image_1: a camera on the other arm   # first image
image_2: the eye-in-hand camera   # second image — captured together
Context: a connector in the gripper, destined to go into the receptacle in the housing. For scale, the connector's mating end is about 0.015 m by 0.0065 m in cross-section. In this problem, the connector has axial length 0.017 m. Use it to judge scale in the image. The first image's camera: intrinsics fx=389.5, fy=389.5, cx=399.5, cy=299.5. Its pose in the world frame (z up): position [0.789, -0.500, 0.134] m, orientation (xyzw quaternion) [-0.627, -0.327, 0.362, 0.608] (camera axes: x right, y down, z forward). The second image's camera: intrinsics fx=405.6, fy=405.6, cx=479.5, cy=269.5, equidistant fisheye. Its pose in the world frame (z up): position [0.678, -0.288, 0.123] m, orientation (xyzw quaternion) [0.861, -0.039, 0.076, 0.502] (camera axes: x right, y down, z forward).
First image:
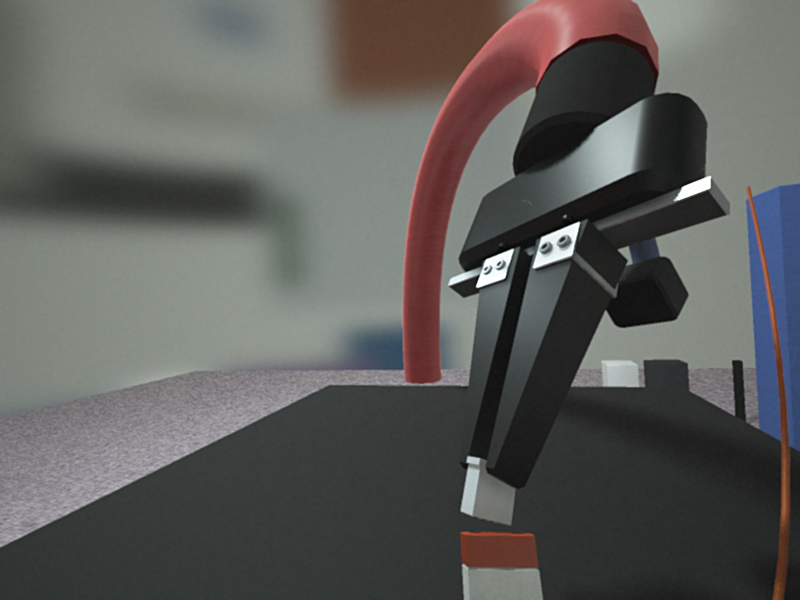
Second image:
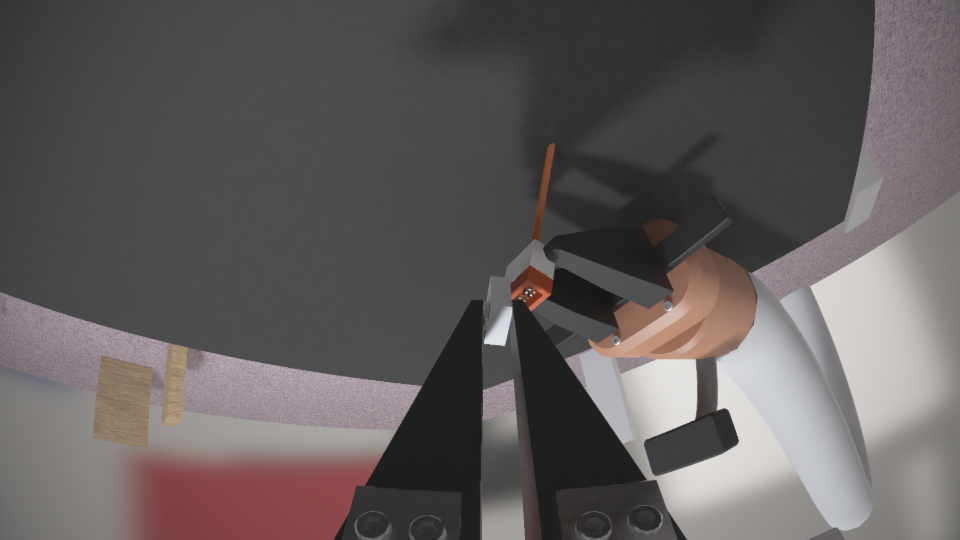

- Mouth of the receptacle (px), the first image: (495, 532)
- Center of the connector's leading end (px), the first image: (485, 519)
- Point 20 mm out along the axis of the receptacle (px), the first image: (489, 459)
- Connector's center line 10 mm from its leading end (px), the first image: (490, 485)
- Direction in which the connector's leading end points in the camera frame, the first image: [-0.25, 0.89, -0.38]
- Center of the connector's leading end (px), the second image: (496, 294)
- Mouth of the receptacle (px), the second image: (523, 301)
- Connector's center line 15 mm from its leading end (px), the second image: (498, 322)
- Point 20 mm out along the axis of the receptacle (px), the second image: (514, 344)
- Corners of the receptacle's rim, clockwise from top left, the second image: (504, 307), (528, 285), (543, 295), (518, 315)
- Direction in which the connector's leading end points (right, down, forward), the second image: [0.01, -0.55, 0.83]
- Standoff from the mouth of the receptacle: 3.3 mm
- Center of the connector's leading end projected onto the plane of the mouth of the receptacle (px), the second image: (498, 287)
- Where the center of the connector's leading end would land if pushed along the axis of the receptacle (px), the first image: (486, 531)

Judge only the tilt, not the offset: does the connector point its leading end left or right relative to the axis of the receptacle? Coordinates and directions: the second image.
Left

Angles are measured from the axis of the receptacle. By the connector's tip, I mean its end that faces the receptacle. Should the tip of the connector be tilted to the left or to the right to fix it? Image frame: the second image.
The tip should be tilted to the right.

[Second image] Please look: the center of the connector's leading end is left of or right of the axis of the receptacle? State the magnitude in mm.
Left, 9.8 mm

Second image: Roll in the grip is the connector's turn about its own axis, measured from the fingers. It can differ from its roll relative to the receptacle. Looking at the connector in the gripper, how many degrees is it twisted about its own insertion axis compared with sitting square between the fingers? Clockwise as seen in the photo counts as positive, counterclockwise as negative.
8°

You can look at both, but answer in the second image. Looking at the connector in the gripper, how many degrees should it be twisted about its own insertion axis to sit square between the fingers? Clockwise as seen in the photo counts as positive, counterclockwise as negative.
-8°

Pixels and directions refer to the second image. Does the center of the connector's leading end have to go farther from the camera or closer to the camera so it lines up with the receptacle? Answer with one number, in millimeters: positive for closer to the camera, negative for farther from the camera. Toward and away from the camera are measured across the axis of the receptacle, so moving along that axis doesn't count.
-4.1

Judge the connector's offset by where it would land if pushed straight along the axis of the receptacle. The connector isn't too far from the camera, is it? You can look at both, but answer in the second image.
No, it isn't.

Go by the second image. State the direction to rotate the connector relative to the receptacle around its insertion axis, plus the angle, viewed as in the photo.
clockwise, 26°

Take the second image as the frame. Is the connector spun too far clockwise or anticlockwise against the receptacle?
anticlockwise

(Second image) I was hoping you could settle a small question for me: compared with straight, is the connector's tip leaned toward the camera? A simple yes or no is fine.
No
